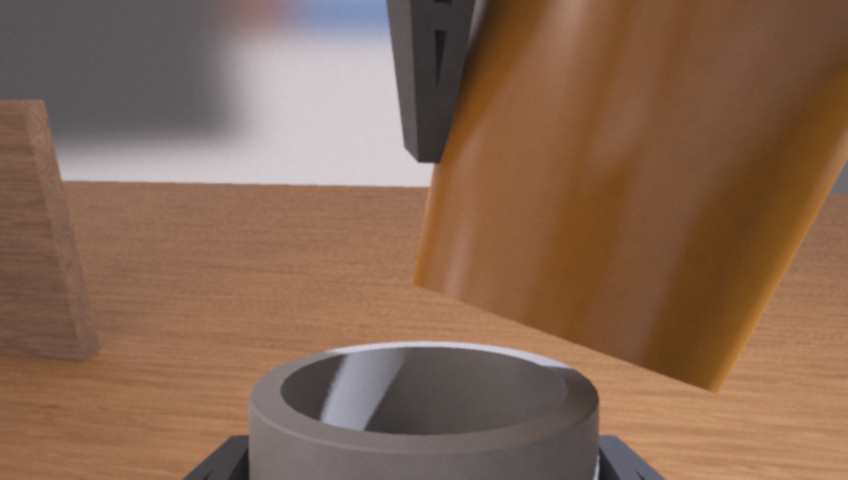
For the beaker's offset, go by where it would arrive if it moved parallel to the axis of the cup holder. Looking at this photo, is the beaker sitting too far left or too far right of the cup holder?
It's sitting too far right.
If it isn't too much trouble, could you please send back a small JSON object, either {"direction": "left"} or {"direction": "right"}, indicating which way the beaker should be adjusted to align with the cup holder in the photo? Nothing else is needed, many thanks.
{"direction": "left"}
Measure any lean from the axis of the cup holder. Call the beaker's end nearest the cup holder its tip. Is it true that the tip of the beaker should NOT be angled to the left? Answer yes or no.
yes
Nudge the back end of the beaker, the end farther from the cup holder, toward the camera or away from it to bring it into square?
Toward the camera
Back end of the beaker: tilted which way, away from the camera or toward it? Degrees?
Away from the camera, 9°
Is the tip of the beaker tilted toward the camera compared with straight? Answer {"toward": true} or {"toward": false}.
{"toward": true}
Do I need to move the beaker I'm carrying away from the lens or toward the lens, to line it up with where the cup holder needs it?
I need to move it away from the lens.
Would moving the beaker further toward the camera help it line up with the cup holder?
No
